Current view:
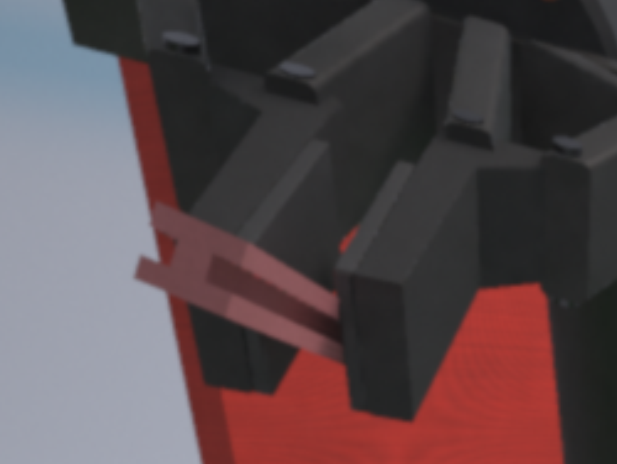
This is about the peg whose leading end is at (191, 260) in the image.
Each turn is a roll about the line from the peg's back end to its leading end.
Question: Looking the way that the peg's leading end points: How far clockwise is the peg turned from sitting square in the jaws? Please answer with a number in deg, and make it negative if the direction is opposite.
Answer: -14.1

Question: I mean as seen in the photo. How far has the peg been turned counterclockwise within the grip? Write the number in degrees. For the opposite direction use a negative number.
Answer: -14.1

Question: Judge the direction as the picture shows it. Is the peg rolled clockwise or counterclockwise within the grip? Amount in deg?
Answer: Clockwise, 14.1°

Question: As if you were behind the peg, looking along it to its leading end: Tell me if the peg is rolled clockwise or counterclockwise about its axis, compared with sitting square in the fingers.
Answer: Counterclockwise
